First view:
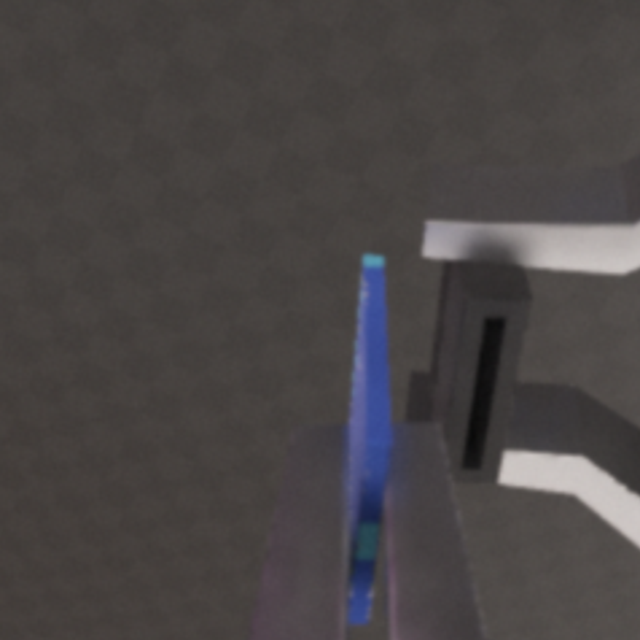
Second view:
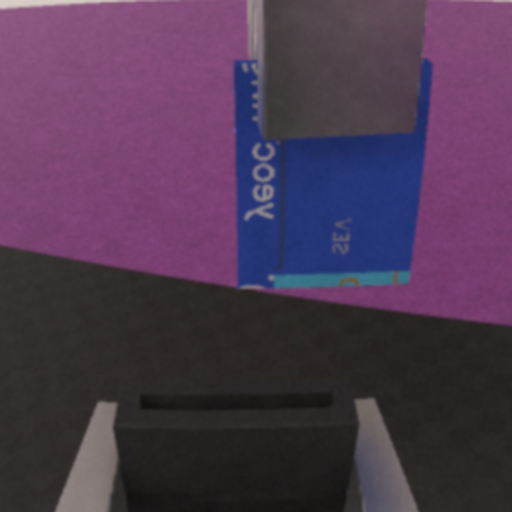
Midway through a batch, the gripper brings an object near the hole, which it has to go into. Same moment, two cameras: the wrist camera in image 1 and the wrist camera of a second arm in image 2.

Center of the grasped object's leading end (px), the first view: [365, 344]
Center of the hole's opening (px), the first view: [482, 397]
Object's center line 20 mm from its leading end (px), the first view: [366, 457]
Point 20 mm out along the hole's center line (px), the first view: [499, 504]
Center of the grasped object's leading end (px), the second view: [323, 283]
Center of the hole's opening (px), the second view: [236, 402]
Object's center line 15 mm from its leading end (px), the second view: [329, 187]
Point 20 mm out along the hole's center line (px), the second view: [234, 272]
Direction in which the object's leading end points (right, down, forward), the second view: [0.05, 0.90, 0.44]
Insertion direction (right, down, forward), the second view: [0.05, 0.90, 0.44]
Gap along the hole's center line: 0.0069 m
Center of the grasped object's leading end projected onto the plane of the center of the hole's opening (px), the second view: [320, 322]
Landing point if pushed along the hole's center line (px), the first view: [365, 312]

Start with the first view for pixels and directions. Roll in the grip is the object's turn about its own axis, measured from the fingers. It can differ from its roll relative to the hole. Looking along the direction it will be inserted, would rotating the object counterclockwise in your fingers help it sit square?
Yes

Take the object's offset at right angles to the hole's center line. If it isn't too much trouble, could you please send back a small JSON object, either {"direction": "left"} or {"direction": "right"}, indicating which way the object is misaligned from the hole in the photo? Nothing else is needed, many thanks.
{"direction": "left"}

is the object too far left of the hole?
yes

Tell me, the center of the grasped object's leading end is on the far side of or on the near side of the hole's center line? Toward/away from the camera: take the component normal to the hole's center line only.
Near side

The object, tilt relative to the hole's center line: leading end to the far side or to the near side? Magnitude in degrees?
0 degrees
